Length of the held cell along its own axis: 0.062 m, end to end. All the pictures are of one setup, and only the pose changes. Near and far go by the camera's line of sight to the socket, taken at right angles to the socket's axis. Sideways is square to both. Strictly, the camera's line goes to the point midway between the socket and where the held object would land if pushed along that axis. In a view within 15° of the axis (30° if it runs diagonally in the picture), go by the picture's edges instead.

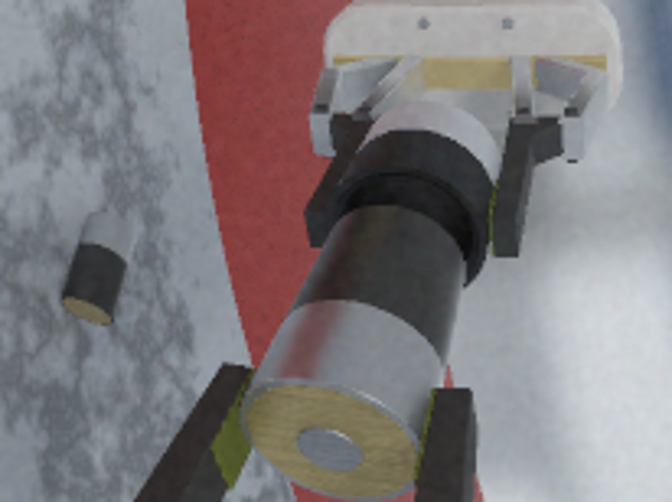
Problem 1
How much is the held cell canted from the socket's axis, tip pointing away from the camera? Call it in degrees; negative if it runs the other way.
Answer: 0
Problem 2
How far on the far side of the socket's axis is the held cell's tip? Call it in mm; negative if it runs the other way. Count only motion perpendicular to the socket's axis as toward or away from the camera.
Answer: 0.0
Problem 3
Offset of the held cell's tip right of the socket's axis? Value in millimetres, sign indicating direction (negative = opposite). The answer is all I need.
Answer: 0.0

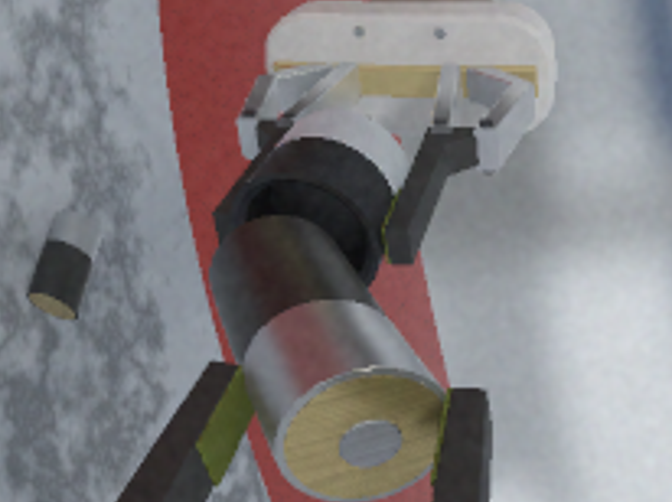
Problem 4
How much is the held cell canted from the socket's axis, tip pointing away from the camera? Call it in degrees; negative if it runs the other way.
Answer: +21
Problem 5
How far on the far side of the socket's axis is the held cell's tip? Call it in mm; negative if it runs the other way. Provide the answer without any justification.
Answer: -2.6

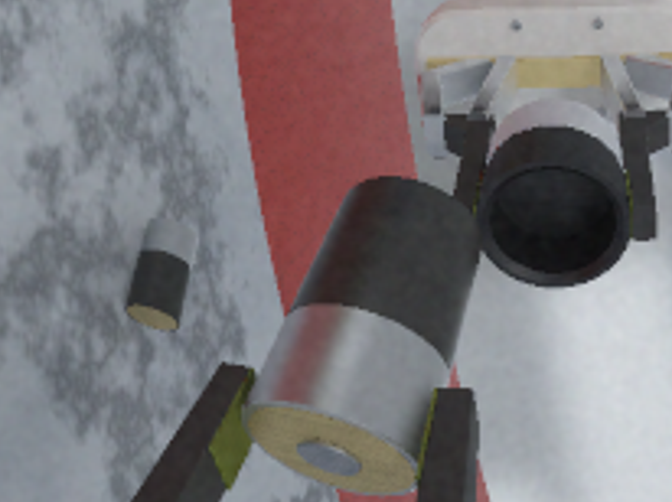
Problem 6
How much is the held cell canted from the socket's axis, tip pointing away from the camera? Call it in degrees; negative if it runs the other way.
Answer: -14
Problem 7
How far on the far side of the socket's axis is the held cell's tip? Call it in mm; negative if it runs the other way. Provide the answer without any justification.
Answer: -8.9
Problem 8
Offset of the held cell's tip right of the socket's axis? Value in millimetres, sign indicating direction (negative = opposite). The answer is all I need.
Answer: -33.4

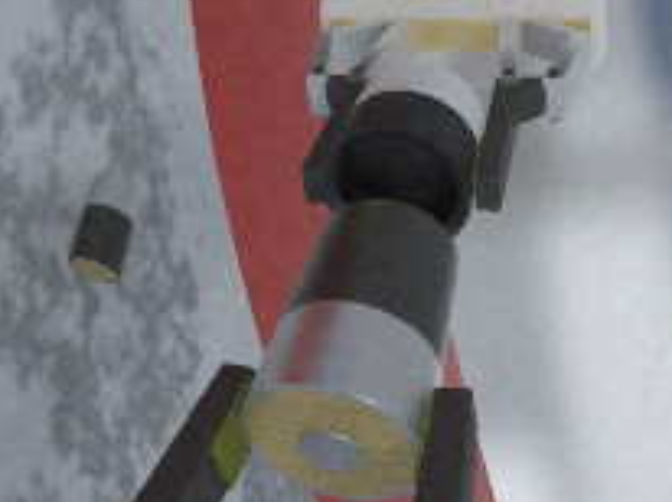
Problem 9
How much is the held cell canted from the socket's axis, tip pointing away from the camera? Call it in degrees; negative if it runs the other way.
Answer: +1
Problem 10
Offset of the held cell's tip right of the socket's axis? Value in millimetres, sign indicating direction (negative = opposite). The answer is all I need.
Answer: +4.1

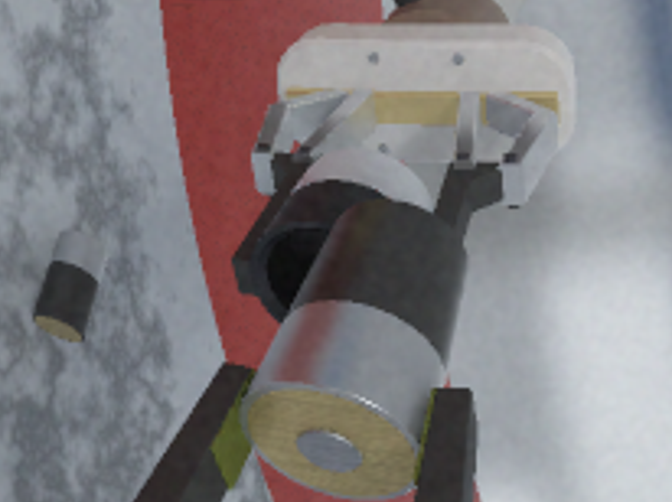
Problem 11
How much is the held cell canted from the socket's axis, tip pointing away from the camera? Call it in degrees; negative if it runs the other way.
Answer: -3
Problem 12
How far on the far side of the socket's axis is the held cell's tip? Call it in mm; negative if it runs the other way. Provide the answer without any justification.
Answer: -21.2
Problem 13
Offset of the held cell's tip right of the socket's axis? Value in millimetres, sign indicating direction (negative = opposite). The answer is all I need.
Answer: +12.4

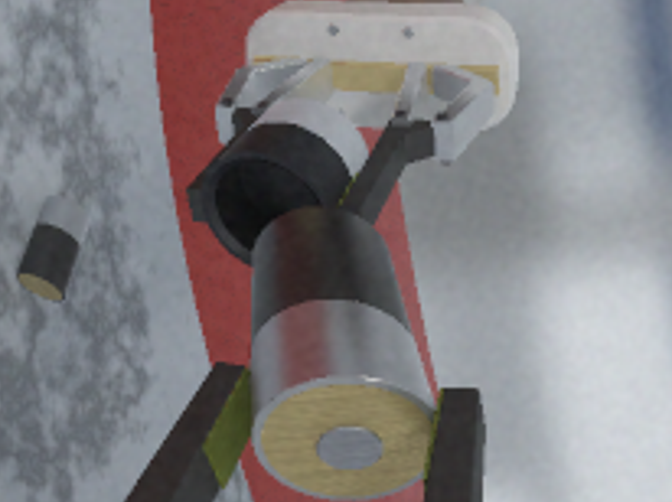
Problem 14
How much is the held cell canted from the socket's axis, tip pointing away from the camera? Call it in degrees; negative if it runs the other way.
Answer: +11
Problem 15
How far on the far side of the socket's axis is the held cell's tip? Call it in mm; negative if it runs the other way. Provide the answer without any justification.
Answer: -21.8
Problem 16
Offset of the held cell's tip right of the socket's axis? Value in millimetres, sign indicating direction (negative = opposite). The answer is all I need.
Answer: +18.6

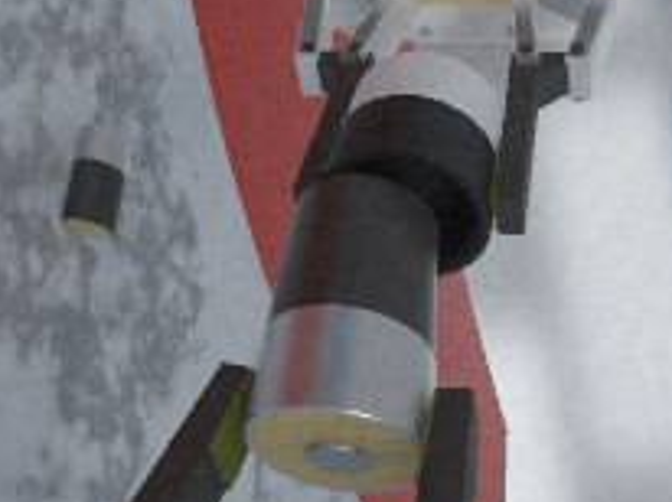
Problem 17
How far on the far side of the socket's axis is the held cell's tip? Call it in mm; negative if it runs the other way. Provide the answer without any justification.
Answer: +2.8
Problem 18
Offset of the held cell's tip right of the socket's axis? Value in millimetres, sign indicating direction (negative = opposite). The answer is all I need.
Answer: -7.3

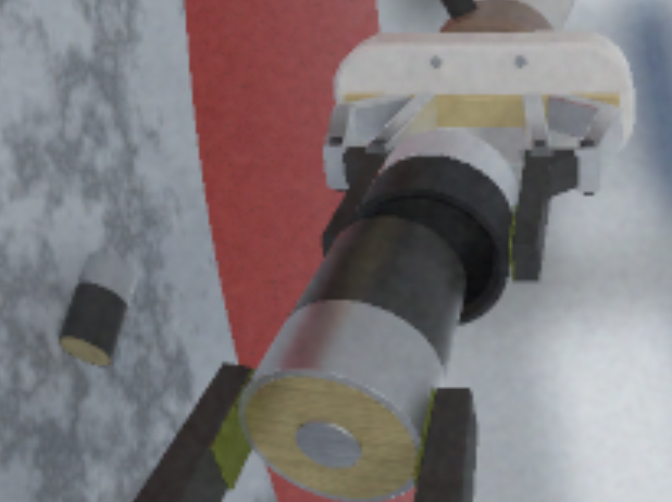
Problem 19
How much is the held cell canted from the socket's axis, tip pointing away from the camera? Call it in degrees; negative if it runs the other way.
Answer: 0
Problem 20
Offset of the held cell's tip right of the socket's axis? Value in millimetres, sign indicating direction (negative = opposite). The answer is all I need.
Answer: -5.0
